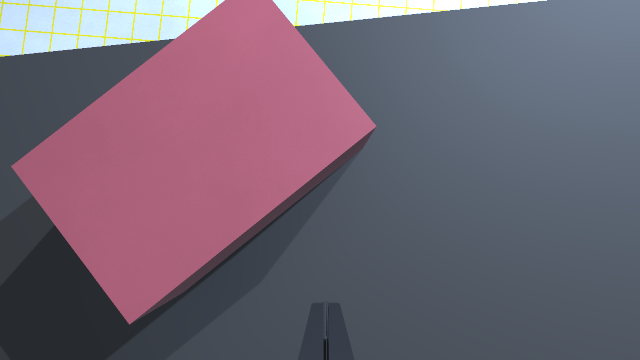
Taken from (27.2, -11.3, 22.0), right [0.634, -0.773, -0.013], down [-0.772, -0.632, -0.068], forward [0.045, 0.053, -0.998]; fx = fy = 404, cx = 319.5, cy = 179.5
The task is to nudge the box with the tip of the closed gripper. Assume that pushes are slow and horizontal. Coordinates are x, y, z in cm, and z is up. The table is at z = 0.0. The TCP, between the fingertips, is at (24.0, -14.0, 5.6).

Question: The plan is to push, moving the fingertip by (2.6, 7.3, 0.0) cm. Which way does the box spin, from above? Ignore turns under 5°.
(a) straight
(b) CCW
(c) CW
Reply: b
